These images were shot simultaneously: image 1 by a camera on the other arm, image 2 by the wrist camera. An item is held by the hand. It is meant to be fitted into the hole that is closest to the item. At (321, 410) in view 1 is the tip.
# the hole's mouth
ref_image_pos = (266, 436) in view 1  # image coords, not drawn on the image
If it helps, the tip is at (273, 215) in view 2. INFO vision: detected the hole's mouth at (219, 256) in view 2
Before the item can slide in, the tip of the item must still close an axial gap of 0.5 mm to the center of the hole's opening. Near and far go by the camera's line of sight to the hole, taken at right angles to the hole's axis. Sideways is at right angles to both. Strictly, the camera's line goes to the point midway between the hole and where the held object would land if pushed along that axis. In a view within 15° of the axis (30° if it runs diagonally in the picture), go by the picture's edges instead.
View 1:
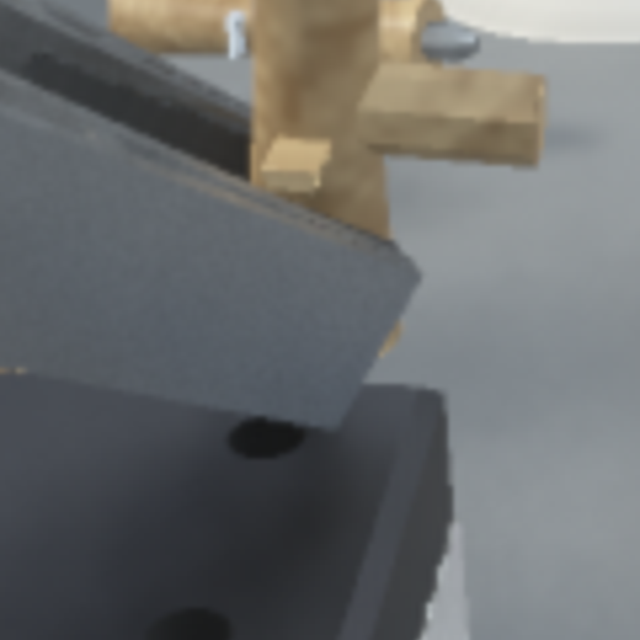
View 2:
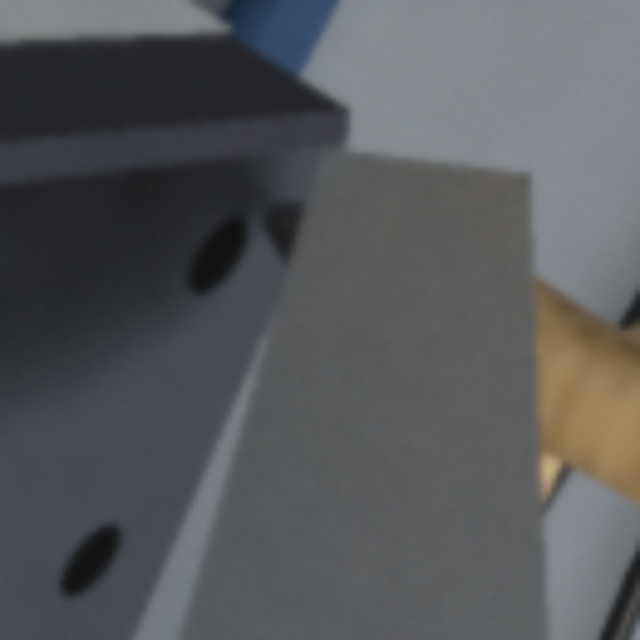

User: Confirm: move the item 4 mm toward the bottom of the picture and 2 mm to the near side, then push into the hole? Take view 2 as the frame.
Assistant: Not yet. Tilt the item's back end 4° toward the bottom of the picture and 3° to the near side, pivoting on its tip. Then make that move, and guide it straight in.
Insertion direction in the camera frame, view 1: [0.07, 0.80, 0.59]
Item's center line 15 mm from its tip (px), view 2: (484, 335)
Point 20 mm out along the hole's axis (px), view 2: (487, 439)
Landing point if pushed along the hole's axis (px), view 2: (267, 211)
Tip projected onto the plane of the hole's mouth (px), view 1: (322, 416)
